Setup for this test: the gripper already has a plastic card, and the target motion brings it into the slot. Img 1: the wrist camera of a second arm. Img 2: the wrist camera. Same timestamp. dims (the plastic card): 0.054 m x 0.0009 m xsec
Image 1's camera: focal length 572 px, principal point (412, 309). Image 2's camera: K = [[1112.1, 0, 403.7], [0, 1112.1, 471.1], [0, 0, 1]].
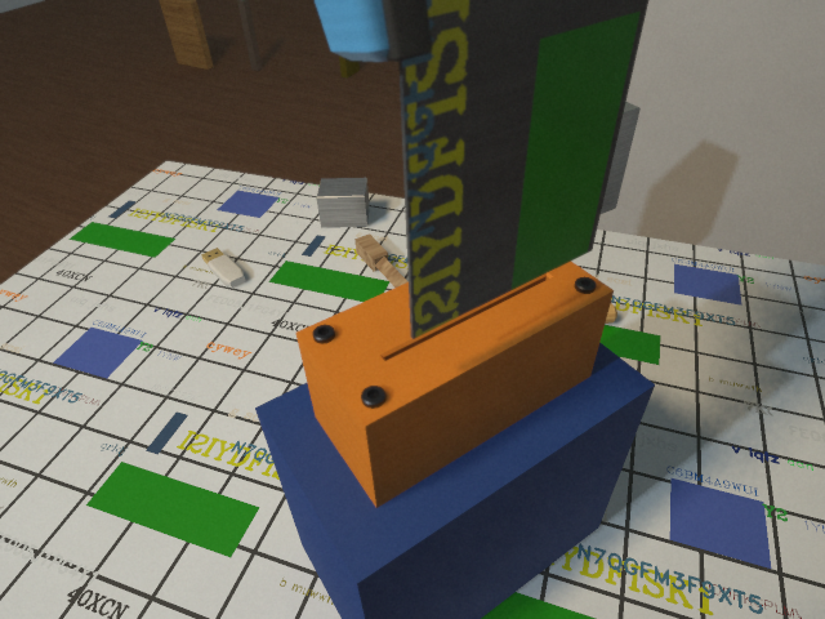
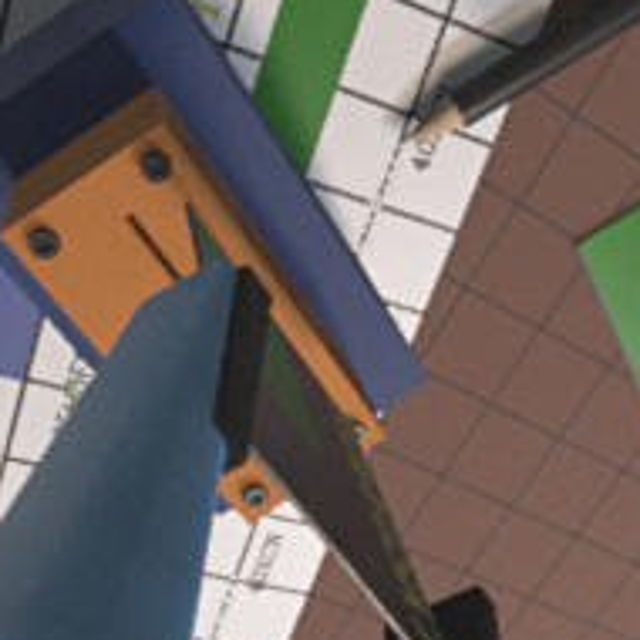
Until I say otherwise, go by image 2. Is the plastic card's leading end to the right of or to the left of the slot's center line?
right

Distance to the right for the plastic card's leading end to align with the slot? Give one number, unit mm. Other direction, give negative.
-11

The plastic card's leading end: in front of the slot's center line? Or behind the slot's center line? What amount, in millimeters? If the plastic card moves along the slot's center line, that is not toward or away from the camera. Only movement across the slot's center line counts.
5 mm in front

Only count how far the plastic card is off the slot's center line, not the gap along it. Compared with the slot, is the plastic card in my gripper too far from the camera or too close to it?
It's too close to the camera.

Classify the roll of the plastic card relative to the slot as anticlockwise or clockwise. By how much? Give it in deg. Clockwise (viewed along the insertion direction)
0°

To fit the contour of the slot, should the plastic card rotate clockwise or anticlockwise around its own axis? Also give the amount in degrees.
0°

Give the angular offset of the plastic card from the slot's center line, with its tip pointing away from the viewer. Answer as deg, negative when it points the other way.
0
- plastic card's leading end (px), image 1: (508, 291)
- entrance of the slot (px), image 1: (472, 313)
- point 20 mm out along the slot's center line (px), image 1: (475, 252)
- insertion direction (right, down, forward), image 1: [0.03, 0.74, 0.67]
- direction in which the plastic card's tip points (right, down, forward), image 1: [0.03, 0.74, 0.67]
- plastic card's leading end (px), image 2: (274, 322)
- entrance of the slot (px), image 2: (215, 328)
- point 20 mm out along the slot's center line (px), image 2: (224, 369)
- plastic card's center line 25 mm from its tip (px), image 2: (294, 379)
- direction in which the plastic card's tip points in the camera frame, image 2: [-0.23, -0.48, 0.85]
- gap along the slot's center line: 16 mm
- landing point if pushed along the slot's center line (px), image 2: (264, 292)
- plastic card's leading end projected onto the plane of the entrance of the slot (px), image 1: (503, 338)

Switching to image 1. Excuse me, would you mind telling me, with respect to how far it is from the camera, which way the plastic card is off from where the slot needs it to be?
Too near the camera

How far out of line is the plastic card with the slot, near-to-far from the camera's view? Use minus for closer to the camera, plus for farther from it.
-9 mm
